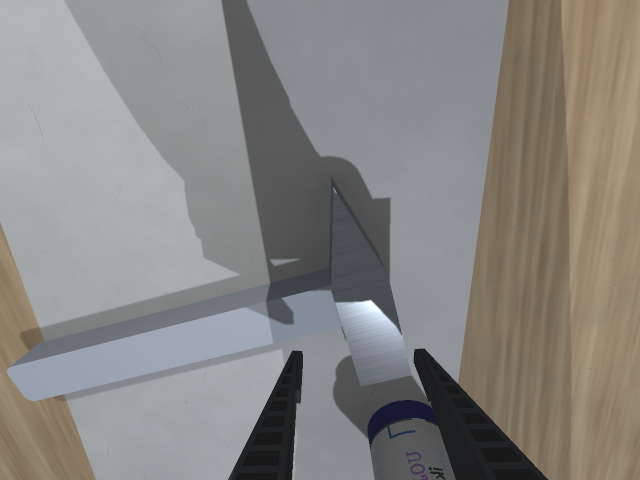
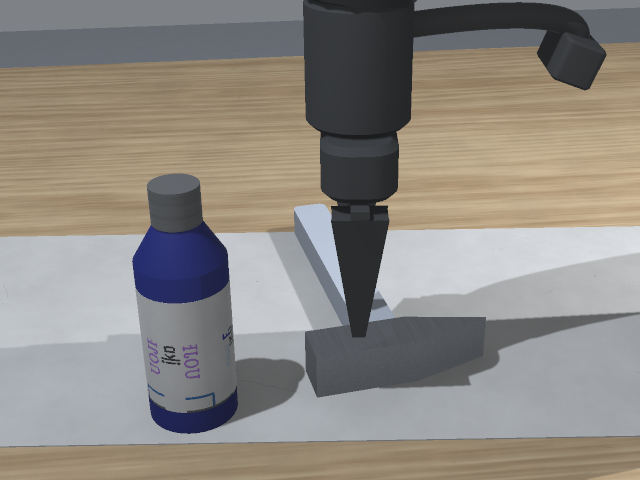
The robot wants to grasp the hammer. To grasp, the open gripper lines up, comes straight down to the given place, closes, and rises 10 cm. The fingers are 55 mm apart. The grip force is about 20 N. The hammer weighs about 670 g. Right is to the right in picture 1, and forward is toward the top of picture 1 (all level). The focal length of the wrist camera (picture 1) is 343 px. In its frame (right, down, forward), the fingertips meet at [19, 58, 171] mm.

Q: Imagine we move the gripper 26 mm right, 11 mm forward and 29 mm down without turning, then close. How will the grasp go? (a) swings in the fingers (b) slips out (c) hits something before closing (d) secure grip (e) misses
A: c

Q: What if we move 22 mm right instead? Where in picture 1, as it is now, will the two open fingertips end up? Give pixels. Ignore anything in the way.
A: [347, 356] and [458, 354]

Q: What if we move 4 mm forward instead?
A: [302, 349] and [414, 348]

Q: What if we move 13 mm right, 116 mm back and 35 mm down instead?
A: [325, 458] and [403, 457]
